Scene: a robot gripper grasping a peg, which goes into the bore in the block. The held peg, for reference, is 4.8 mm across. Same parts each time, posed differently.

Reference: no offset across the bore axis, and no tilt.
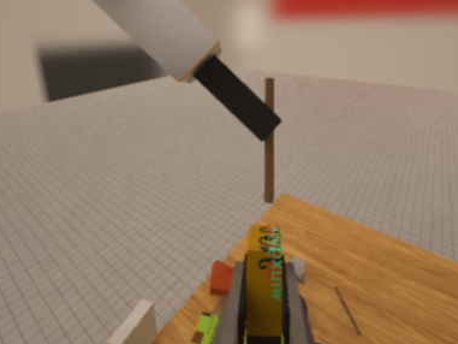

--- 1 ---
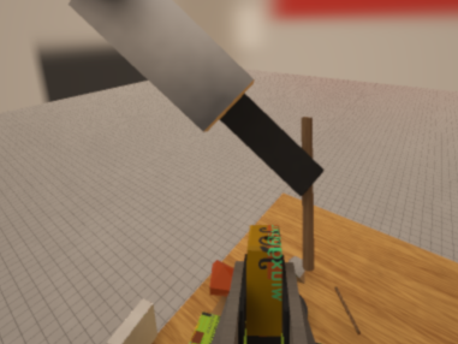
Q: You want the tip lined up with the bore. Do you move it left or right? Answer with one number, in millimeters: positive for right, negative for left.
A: -17.7
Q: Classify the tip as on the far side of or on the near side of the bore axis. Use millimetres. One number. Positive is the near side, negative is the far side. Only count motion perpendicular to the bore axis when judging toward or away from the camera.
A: 19.2
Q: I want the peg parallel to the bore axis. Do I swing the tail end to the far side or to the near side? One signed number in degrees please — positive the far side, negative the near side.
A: -3

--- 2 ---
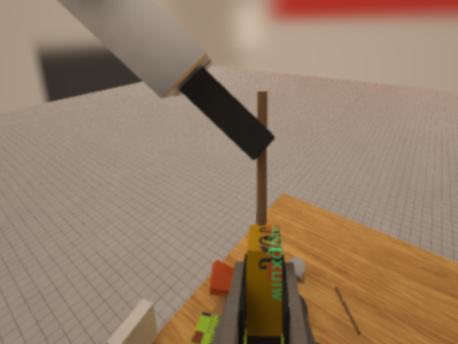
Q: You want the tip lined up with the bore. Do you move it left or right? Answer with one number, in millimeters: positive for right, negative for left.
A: 3.5
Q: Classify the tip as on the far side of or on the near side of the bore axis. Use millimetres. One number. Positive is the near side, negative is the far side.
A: 8.1
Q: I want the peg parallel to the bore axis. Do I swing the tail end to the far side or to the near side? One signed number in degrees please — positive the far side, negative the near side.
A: 0

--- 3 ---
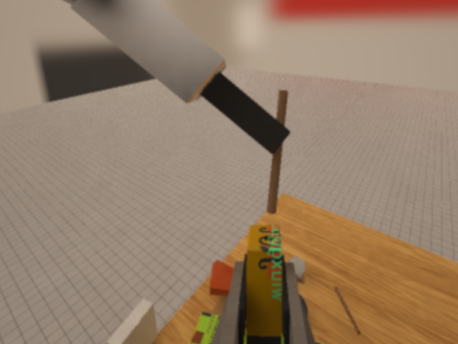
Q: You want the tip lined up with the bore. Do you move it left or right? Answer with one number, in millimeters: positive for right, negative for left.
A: -1.2
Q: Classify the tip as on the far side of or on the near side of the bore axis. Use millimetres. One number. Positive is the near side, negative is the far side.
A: -1.7
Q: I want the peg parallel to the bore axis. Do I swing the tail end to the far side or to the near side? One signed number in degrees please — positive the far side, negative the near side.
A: -1

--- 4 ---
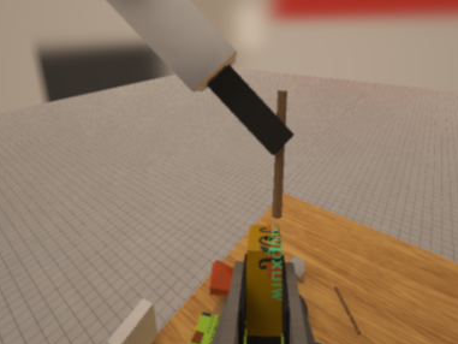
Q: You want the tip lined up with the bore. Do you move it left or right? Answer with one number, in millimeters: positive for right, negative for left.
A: -3.9
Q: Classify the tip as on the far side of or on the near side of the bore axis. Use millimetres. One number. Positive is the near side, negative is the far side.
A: 1.9
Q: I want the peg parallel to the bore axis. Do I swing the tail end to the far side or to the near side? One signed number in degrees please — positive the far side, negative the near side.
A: -1

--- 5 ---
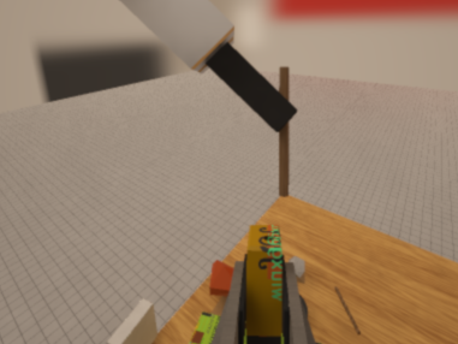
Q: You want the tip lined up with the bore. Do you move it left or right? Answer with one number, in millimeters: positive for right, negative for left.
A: -7.2
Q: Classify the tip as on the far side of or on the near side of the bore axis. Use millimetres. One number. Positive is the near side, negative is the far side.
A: 4.5
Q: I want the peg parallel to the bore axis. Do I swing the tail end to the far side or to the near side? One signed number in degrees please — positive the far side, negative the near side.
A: 0
